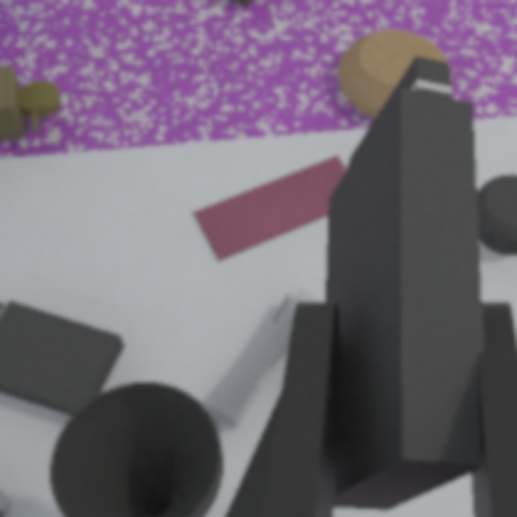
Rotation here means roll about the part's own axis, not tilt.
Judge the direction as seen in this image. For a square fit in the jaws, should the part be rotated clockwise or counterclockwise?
counterclockwise

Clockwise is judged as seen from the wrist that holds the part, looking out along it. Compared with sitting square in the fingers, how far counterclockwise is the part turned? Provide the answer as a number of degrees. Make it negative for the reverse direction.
-20

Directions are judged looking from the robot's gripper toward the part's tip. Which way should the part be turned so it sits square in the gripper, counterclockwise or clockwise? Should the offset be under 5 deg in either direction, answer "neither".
counterclockwise

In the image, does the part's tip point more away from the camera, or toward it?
away
